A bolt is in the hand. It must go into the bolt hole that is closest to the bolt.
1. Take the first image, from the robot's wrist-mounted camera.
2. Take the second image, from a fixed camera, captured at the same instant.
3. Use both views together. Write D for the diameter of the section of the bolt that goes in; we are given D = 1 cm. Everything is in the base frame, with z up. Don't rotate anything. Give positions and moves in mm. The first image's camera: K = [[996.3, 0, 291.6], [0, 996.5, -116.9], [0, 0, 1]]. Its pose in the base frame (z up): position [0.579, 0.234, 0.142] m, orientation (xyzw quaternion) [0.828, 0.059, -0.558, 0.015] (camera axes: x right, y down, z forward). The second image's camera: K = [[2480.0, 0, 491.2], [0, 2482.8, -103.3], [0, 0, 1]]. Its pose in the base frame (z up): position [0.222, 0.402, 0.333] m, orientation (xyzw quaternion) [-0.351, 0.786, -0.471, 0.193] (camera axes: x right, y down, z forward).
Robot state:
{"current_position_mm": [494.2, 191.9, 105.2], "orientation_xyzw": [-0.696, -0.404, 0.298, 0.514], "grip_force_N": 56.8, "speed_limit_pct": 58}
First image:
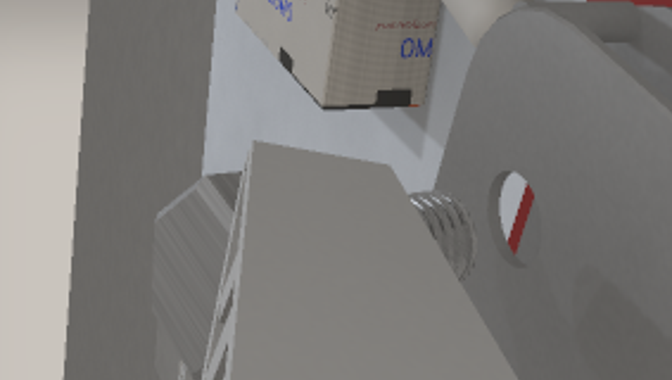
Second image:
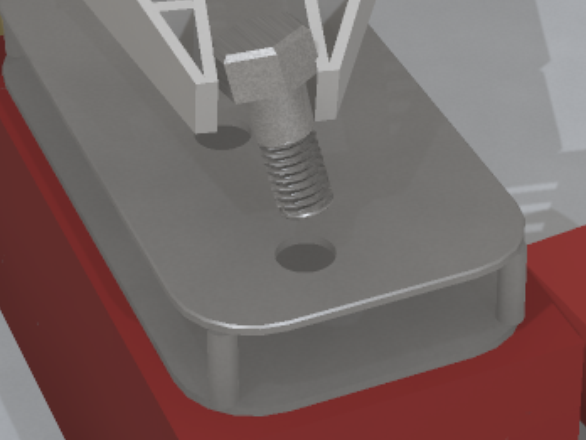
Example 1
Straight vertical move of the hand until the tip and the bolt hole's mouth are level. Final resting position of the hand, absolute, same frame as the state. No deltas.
[494.2, 191.9, 96.1]
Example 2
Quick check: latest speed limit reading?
58%
